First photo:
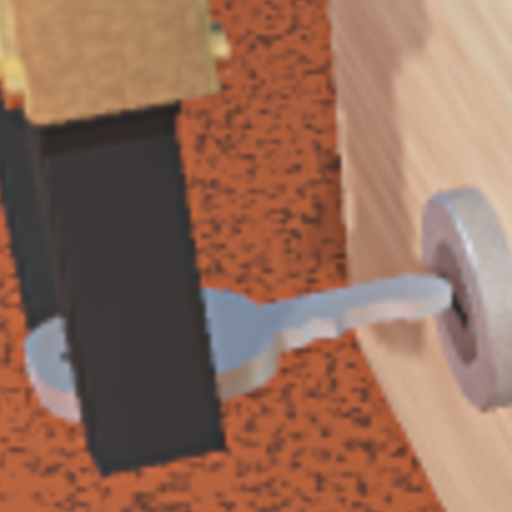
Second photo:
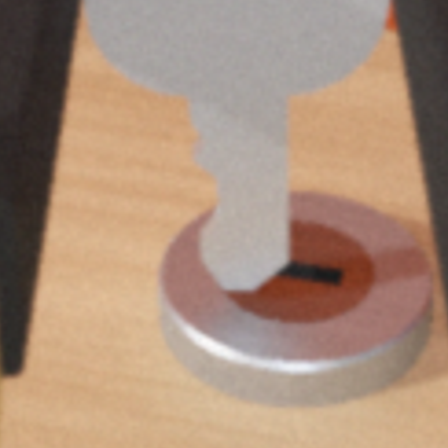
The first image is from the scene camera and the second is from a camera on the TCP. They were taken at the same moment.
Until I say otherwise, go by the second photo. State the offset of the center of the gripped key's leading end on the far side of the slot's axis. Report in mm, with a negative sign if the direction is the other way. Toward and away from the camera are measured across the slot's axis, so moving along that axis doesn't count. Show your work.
The second photo: tip at (238,281), slot at (295,270)
The first photo: tip at (448,291), slot at (455,303)
Let g be the gap along the axis, d the offset away from the second photo's camera, and s the offset to the right in the second photo
s ≈ -5.2 mm
In the second photo it looks -1.1 mm out along the axis: 0.78 g + 0.63 d + 0.01 s = -1.1
In the first photo it looks -1.6 mm across the axis (down is positive): 0.91 d - 0.42 s = -1.6
Solving: g = 2.0 mm, d = -4.2 mm
Answer: -4.2
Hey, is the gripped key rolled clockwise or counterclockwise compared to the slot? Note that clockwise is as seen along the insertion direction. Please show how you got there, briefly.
Across its tip, its midline runs from (224,281) to (253,281)
Matched to the slot, that would run from (224,279) to (252,283)
So it's rolled about 15° counterclockwise
Answer: counterclockwise
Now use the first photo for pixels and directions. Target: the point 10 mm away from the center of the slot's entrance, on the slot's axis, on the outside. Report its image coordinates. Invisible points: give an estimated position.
(370,321)
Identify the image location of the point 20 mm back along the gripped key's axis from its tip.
(272,328)
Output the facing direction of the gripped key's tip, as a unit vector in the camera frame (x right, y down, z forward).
[0.91, -0.23, 0.35]
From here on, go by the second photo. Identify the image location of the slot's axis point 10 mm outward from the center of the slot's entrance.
(296,181)
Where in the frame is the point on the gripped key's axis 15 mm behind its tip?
(237,142)
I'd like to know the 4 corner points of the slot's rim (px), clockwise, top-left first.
(251,254), (345,270), (339,287), (245,271)
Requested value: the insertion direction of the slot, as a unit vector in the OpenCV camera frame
[0.02, 0.91, 0.41]
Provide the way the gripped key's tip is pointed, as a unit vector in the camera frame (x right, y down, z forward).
[0.02, 0.91, 0.41]
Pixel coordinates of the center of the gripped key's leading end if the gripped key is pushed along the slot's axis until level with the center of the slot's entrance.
(239,299)
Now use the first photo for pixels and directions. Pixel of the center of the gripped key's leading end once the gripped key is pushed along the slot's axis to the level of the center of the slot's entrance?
(465,287)
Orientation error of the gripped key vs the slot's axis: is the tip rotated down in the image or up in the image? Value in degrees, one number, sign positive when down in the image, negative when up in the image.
0
